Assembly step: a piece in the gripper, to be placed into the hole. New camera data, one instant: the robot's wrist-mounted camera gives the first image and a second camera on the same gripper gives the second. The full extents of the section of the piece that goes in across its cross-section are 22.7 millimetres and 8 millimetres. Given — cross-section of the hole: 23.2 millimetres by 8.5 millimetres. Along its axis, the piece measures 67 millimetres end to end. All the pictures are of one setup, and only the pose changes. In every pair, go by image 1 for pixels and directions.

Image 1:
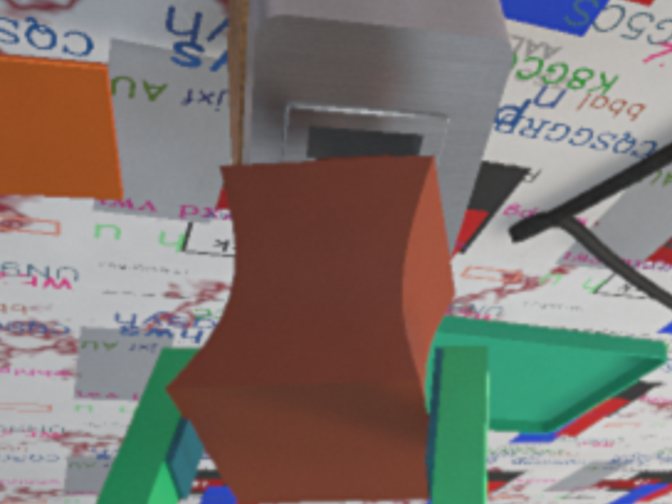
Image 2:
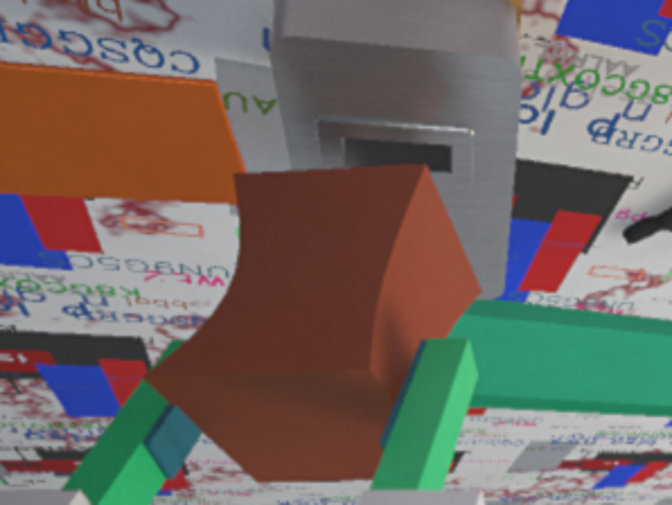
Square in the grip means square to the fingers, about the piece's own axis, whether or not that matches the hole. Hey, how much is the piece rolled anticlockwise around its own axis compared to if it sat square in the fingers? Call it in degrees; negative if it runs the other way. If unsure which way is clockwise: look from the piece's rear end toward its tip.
3
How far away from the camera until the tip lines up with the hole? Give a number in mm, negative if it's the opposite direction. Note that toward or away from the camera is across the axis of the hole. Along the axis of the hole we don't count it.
0
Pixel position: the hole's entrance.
[365, 146]
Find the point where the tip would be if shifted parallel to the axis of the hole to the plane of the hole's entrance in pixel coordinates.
[353, 148]
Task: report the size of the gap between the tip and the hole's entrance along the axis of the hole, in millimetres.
5

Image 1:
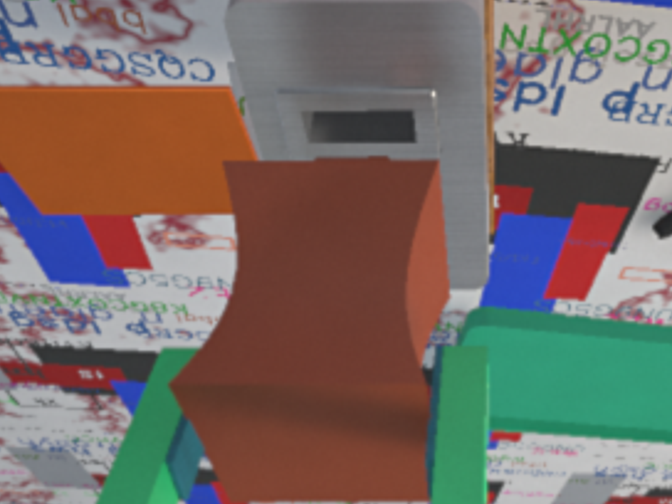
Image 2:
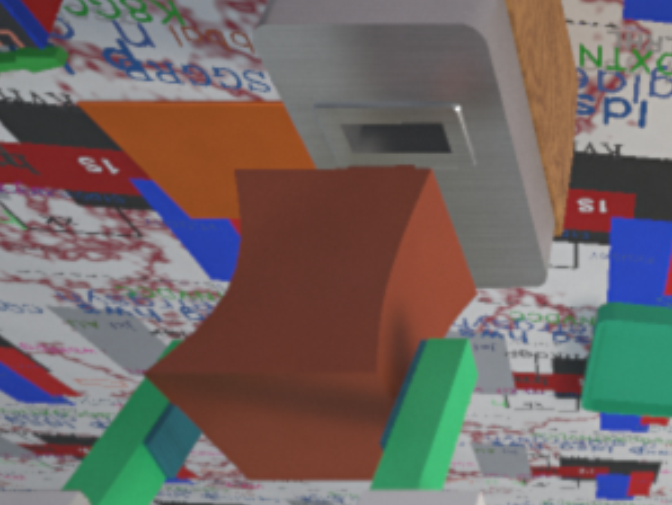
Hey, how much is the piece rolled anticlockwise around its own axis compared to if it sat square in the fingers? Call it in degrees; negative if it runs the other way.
0
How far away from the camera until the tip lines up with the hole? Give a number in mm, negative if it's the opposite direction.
0
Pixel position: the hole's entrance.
[359, 127]
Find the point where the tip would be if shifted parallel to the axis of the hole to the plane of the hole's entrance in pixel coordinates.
[359, 127]
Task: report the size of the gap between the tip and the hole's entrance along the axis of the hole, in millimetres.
12

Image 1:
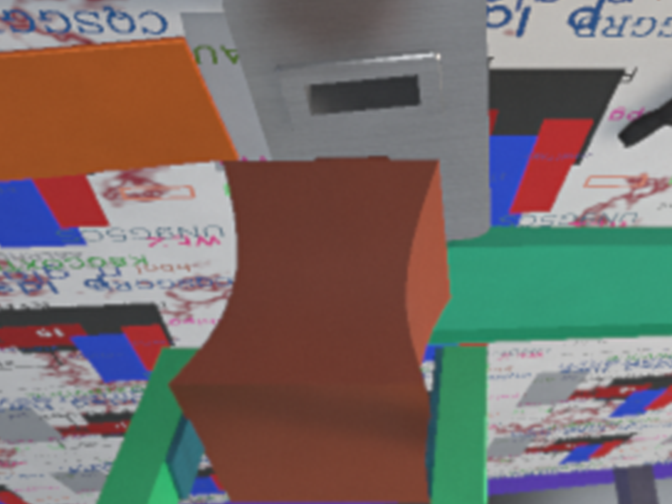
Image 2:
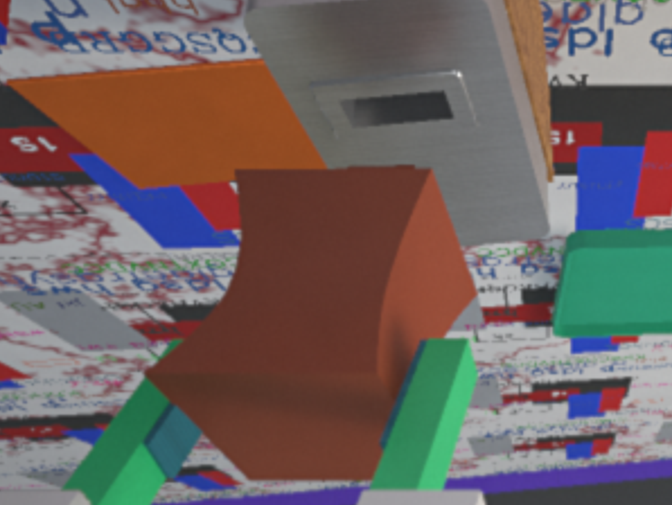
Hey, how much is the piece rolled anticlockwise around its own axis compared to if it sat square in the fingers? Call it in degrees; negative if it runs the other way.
0
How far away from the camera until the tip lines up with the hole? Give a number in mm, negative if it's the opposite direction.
-4
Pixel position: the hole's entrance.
[363, 95]
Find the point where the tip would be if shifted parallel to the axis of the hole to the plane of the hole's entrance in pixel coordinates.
[350, 109]
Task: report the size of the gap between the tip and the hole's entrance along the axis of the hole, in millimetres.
15
